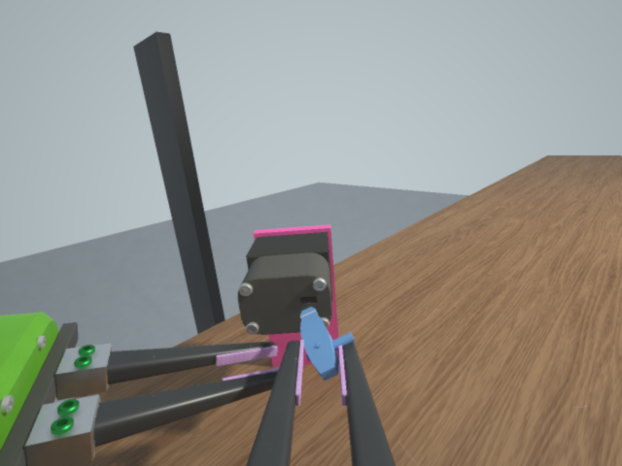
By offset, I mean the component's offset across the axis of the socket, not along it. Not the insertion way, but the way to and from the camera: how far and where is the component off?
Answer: 2 mm too close to the camera

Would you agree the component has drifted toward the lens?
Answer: Yes

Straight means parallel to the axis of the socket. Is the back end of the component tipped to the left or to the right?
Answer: right

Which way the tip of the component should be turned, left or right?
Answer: It should be turned to the right.

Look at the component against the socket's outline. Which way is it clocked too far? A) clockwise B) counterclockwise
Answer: B

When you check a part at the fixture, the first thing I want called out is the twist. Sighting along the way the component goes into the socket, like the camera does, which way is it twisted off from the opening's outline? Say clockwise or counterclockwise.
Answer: counterclockwise

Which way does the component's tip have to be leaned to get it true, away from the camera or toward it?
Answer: Away

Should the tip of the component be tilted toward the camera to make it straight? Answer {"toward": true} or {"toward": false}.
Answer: {"toward": false}

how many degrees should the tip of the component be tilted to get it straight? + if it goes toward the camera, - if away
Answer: -7°

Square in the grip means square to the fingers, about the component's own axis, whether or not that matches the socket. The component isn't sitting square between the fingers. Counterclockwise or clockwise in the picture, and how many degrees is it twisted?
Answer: Counterclockwise, 20°

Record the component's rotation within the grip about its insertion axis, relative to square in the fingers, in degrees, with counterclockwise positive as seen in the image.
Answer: +20°
